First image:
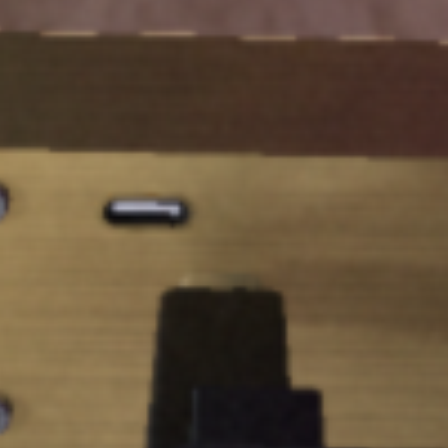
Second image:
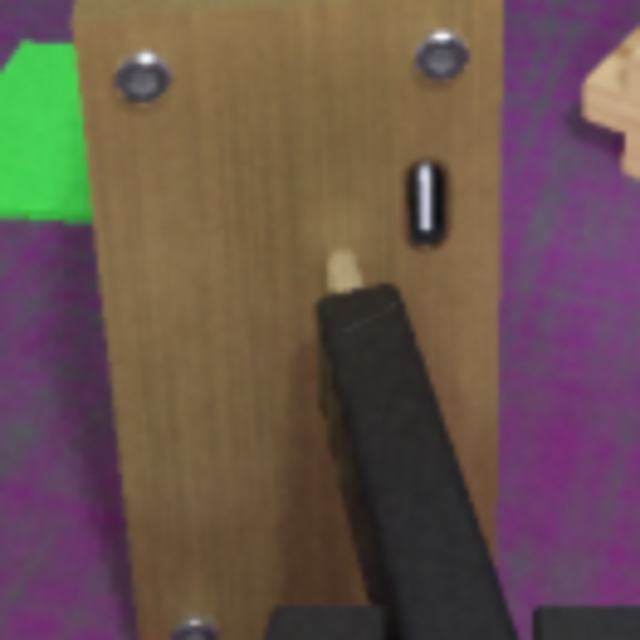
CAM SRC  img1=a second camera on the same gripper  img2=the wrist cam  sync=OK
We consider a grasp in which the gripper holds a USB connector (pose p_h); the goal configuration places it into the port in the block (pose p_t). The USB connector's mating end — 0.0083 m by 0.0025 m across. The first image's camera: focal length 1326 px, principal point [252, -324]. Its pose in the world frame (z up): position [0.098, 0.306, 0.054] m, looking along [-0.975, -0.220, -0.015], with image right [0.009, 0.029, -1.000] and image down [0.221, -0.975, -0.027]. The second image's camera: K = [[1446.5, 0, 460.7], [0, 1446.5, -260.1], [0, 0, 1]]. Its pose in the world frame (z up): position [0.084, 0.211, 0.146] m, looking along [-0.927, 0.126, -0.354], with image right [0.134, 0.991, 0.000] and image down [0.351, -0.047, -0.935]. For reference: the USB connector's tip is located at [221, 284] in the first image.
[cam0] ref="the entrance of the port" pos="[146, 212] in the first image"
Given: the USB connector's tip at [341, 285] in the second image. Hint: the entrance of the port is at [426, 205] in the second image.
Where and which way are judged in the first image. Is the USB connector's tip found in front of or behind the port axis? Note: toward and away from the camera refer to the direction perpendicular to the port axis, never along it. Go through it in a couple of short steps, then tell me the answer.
The first image: tip at [221, 284], port at [146, 212]
The second image: tip at [341, 285], port at [426, 205]
Let g be the gap along the axis, d the offset away from the first image's camera, and s the offset to the right in the first image
s ≈ 8.2 mm
In the first image it looks 6.1 mm out along the axis: 0.57 g + 0.82 d - 0.04 s = 6.1
In the second image it looks 5.5 mm out along the axis: 0.63 g - 0.13 d + 0.77 s = 5.5
Solving: g = 0.3 mm, d = 7.6 mm
So: behind

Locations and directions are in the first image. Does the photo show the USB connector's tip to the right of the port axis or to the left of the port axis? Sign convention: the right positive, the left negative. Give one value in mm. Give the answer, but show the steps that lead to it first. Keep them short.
Tip at [221, 284], port at [146, 212]
Gap along the axis ≈ 0.3 mm
Pushed straight in, it lands at [221, 282]
Its miss has a component of 79.6 px to the right
Scale that way ≈ 9.73 px/mm
Offset = 79.6 / 9.73 = 8.2 mm
So: +8.2

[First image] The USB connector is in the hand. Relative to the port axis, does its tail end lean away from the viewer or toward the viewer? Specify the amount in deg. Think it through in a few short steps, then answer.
If it were straight, the USB connector would be seen about 37° from end-on
It's seen about 29° from end-on
Its tail end leans 37 - 29 = 8° toward the viewer, so its tip points away from the viewer
So: toward, 8 degrees
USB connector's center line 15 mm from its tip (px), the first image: [220, 371]
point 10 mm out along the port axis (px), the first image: [138, 277]
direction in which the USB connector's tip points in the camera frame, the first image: [-0.02, -0.08, 1.00]
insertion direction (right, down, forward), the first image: [-0.01, -0.22, 0.98]
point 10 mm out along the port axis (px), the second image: [440, 282]
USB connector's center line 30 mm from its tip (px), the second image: [423, 567]
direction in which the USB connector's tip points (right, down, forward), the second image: [-0.27, -0.35, 0.90]
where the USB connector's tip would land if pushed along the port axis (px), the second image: [341, 283]

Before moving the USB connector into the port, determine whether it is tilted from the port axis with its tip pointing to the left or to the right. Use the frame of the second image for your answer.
left
